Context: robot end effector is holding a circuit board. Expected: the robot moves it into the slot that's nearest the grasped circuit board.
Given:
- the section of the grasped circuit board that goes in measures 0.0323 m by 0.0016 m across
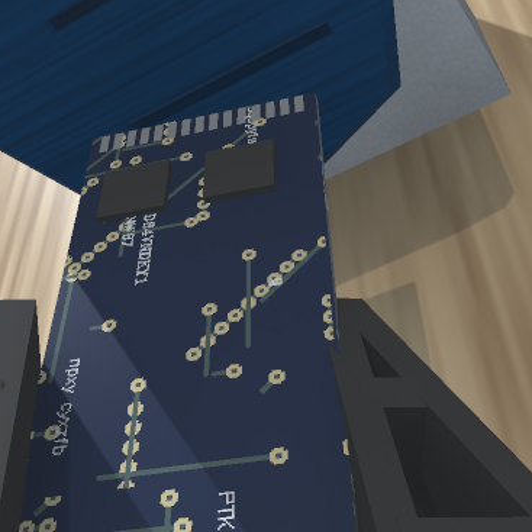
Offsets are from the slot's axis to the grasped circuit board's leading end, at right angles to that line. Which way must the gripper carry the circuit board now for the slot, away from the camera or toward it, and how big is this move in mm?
Toward the camera, 3 mm.
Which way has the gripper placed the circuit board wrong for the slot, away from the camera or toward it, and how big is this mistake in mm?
Away from the camera, 3 mm.
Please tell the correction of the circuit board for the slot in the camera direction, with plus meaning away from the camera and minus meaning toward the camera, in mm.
-3 mm
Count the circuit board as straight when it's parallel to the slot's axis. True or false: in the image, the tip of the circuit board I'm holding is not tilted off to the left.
True
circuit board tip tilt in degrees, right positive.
2
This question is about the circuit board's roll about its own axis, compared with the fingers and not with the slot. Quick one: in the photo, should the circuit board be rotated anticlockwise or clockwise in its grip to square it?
It should be rotated clockwise in its grip.
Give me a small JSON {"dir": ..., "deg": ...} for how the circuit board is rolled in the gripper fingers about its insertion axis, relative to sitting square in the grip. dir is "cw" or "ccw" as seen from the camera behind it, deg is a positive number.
{"dir": "ccw", "deg": 18}
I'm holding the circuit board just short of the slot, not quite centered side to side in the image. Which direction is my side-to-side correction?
Rightward.
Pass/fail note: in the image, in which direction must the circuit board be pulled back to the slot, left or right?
Right
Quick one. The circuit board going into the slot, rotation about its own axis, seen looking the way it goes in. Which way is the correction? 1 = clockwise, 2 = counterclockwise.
2
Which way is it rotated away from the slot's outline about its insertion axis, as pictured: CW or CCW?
CW
